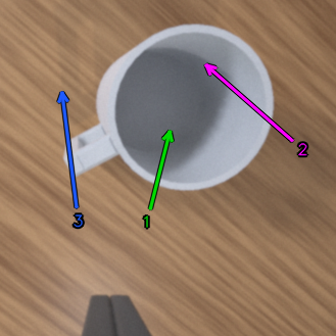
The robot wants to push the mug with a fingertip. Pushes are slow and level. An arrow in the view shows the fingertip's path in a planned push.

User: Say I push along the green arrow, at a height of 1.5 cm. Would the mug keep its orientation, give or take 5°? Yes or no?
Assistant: No
